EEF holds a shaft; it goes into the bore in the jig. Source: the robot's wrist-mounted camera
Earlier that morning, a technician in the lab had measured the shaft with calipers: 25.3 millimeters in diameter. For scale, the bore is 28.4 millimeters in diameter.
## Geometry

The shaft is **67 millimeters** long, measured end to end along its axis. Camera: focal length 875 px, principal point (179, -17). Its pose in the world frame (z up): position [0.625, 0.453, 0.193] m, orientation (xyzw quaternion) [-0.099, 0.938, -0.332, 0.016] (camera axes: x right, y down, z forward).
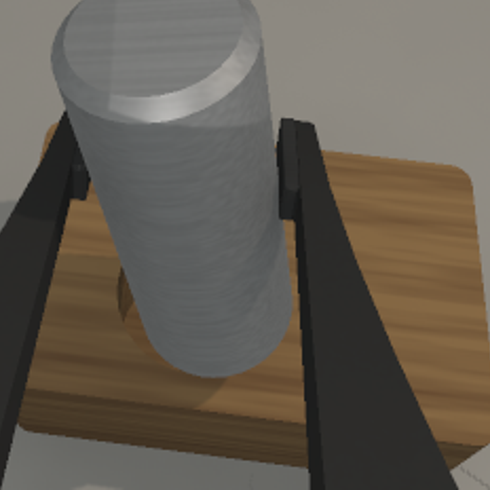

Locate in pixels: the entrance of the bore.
(195, 290)
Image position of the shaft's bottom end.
(217, 307)
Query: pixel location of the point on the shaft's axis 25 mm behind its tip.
(198, 225)
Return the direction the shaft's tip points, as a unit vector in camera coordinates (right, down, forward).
[0.14, 0.73, 0.66]
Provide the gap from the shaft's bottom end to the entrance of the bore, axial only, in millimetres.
10
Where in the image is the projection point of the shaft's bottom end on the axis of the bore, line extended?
(198, 270)
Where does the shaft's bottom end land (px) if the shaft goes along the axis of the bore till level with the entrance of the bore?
(213, 325)
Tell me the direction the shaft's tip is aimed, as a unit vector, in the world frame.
[-0.20, 0.12, -0.97]
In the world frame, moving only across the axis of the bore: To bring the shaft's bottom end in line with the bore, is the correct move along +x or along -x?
+x
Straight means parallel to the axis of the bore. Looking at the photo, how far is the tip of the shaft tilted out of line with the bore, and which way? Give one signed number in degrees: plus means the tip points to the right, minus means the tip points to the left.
11.8°
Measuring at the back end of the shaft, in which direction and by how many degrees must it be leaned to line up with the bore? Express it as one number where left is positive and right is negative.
-11.8°
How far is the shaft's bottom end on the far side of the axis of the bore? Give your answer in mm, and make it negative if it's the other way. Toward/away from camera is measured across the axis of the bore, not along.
-6
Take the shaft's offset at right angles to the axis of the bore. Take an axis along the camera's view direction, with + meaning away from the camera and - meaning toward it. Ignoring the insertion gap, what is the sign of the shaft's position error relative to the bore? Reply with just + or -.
-
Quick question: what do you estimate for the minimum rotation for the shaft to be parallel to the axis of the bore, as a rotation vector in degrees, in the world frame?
[-7, -12, 0]
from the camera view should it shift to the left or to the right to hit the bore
to the left
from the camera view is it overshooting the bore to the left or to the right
to the right
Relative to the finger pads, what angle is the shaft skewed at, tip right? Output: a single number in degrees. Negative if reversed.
11.0
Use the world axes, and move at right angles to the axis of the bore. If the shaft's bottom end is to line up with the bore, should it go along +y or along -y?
-y
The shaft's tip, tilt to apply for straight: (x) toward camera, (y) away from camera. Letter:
y
